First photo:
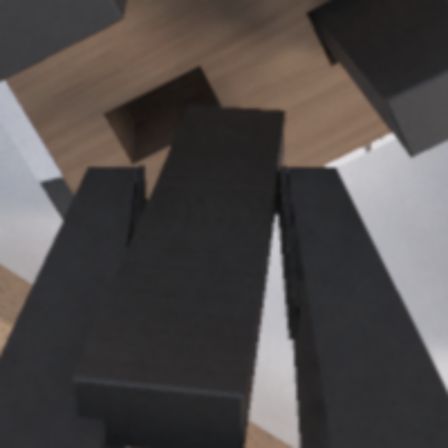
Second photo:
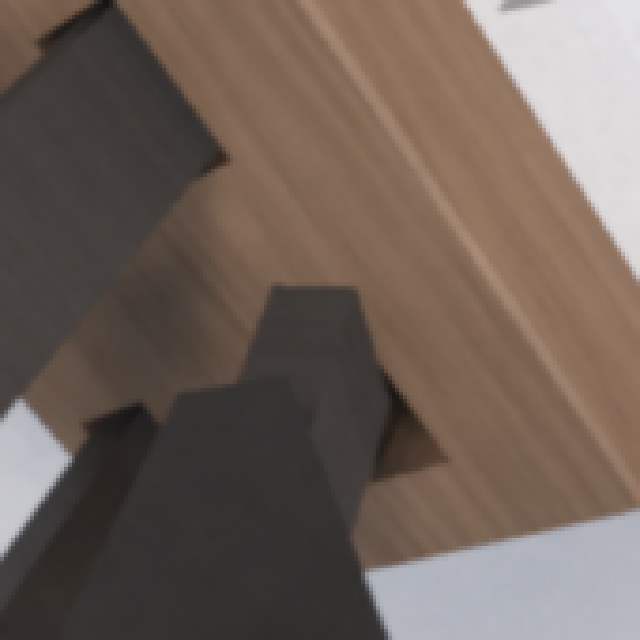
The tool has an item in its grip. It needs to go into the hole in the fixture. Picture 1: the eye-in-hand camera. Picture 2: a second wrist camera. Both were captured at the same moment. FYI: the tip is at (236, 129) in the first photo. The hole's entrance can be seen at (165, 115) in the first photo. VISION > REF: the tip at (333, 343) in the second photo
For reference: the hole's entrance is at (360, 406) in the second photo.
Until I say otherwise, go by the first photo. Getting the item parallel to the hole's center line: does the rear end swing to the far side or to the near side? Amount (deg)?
Near side, 3 degrees

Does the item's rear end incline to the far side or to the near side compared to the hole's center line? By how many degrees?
Far side, 3 degrees

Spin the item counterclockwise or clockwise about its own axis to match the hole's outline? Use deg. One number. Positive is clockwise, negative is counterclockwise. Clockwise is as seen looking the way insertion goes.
-27

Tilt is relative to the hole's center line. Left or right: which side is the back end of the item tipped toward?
Left

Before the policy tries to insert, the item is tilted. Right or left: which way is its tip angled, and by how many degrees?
Right, 12 degrees

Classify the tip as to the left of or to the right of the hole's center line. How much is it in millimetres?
Right, 11.1 mm

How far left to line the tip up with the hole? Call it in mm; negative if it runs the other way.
11.1

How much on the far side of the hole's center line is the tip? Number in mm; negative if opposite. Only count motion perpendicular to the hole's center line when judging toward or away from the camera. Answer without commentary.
2.2

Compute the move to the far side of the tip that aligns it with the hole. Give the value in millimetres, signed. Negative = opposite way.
-2.2

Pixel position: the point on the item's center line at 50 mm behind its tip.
(184, 321)

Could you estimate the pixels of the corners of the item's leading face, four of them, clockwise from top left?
(188, 103), (285, 109), (284, 154), (189, 148)

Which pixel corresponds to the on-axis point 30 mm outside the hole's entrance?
(167, 191)

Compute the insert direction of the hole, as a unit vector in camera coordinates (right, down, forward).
[-0.05, -0.30, 0.95]

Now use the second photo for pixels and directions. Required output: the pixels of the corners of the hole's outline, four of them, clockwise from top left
(269, 352), (349, 322), (451, 461), (370, 484)

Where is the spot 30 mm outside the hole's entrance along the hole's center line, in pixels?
(239, 634)

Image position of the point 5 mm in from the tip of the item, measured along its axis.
(320, 385)

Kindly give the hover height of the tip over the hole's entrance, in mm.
4.6 mm

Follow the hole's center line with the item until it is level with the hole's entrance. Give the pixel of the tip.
(351, 313)

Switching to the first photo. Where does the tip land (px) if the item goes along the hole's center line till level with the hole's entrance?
(234, 119)
